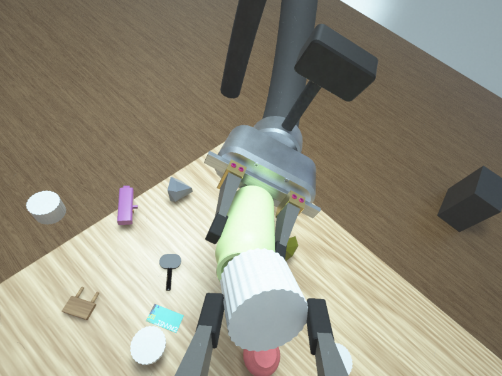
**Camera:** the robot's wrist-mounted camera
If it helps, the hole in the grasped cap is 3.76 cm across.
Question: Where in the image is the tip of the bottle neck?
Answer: (242, 274)
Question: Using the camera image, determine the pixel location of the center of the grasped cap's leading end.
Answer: (254, 277)
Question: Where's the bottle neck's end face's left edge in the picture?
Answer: (217, 271)
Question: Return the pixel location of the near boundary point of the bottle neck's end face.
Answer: (244, 253)
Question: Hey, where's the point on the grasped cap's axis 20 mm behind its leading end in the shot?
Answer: (263, 303)
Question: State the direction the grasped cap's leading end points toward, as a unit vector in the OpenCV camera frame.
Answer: [-0.21, -0.39, 0.90]
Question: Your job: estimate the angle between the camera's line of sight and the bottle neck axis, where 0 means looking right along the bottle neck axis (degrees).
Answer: 41
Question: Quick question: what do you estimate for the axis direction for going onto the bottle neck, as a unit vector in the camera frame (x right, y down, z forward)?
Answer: [0.07, -0.38, 0.92]
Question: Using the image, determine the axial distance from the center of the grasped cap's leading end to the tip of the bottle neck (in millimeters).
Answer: 19
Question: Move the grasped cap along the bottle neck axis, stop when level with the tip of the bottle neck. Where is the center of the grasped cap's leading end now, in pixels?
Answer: (256, 257)
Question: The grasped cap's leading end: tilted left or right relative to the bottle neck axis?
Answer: Left
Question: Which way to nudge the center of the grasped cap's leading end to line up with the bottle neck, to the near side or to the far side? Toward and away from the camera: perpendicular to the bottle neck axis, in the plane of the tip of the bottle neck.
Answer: Far side
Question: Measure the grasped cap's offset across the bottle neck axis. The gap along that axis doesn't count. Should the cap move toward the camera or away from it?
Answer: away
